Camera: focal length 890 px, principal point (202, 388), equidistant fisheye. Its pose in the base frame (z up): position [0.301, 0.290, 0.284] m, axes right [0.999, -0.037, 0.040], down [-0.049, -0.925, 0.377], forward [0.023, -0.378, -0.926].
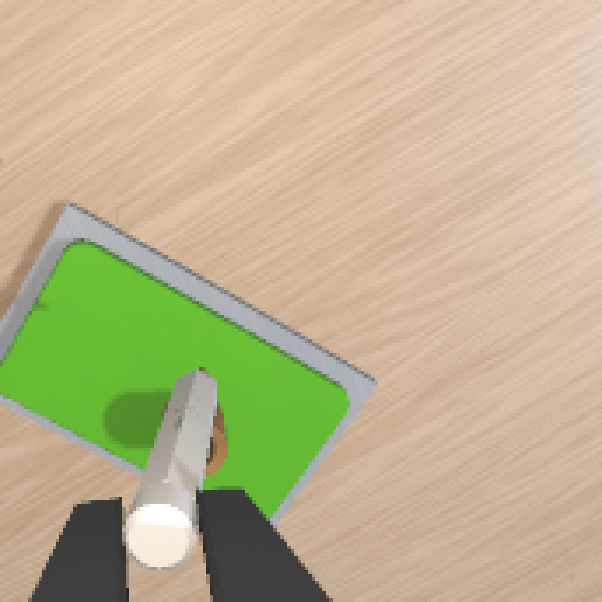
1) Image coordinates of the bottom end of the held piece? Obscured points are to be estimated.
(203, 368)

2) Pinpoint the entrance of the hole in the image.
(195, 450)

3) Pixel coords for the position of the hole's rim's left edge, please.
(174, 452)

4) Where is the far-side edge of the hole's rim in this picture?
(197, 468)

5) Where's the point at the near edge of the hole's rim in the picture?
(193, 431)

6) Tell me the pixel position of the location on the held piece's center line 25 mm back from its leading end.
(196, 394)

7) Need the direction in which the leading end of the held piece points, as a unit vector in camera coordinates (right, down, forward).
[0.06, -0.26, 0.96]

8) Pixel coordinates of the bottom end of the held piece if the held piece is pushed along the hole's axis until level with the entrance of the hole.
(198, 328)

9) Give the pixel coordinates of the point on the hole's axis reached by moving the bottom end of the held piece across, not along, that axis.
(199, 502)

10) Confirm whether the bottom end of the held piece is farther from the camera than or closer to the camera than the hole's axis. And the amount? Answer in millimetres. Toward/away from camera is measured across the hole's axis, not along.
39.1 mm closer

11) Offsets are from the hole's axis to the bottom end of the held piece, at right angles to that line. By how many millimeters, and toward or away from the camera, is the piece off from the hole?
39.1 mm toward the camera.

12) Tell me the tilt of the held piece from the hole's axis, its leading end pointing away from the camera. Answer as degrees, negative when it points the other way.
8

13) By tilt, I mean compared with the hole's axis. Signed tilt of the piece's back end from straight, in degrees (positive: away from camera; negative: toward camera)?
-8°

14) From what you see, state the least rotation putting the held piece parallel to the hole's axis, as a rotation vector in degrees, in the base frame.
[7, 6, 0]

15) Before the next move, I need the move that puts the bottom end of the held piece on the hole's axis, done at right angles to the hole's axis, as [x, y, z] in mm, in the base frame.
[-2.5, -39.2, 0.0]
